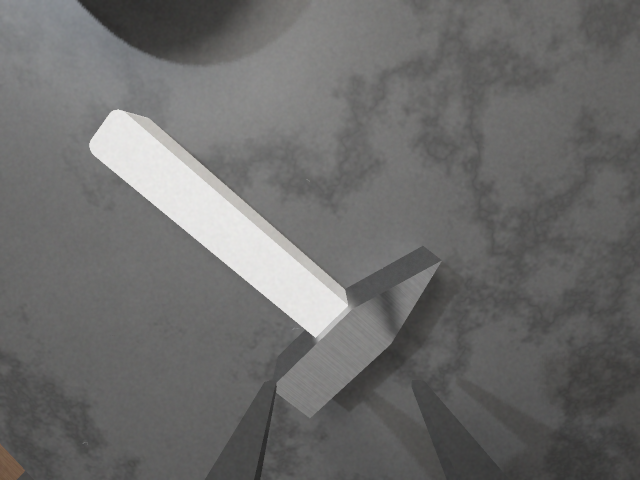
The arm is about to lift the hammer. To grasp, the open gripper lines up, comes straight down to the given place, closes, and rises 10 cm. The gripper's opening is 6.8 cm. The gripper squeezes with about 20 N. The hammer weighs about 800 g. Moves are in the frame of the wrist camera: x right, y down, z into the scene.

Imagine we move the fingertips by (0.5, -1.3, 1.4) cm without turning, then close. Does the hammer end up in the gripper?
No.

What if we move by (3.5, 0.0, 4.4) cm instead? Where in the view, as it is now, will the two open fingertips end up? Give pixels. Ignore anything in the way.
(340, 351) and (444, 351)

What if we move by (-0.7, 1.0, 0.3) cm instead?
(263, 400) and (396, 399)

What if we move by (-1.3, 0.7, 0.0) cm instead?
(251, 397) and (386, 396)

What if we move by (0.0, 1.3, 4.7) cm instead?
(286, 370) and (390, 369)

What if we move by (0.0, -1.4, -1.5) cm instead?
(271, 369) and (421, 368)

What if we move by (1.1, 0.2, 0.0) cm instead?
(299, 387) and (434, 387)
